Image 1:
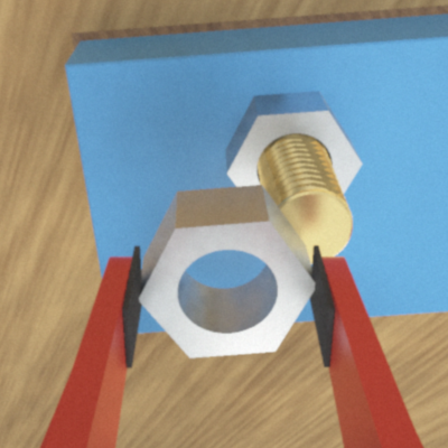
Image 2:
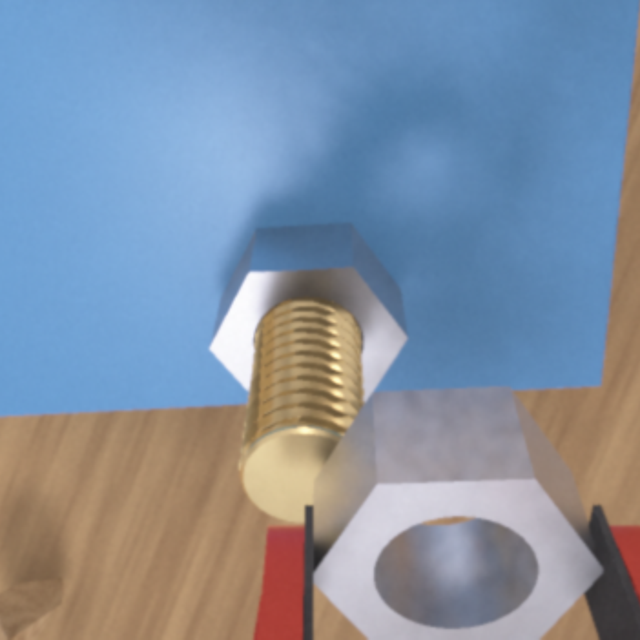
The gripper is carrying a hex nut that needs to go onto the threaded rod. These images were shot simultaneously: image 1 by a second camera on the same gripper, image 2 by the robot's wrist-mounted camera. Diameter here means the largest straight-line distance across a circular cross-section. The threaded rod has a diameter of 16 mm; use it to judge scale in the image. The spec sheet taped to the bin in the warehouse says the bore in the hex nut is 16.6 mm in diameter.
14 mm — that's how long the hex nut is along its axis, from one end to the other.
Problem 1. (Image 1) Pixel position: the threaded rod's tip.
(311, 229)
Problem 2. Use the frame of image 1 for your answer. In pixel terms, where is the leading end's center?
(224, 250)
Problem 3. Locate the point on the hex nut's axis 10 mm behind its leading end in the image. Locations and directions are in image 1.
(226, 280)
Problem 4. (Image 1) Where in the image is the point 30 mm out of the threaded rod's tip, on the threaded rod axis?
(339, 331)
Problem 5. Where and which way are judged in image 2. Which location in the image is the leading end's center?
(441, 474)
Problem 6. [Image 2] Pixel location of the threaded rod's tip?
(303, 479)
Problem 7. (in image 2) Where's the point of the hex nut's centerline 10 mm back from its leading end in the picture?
(451, 545)
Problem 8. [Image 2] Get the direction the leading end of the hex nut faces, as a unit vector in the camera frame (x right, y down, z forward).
[0.03, -0.45, 0.89]
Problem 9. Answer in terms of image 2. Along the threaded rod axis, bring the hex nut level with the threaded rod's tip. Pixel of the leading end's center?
(439, 461)
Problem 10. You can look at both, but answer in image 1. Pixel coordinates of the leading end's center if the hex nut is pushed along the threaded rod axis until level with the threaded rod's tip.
(224, 244)
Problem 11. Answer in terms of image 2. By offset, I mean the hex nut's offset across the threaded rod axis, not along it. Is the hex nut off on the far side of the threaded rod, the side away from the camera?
No
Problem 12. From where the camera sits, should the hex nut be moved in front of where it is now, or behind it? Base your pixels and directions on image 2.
behind
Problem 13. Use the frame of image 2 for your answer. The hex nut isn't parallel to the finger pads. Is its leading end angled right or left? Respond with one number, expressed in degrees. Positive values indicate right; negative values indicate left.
2
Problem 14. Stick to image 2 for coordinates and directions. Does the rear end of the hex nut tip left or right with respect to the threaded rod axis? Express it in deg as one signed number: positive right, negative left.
-1
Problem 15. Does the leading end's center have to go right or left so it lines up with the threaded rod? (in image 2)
Left
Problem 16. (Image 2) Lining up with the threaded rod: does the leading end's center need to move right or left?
Left
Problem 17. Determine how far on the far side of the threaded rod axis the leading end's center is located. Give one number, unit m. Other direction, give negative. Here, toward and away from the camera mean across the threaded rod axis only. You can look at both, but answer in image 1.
0.000
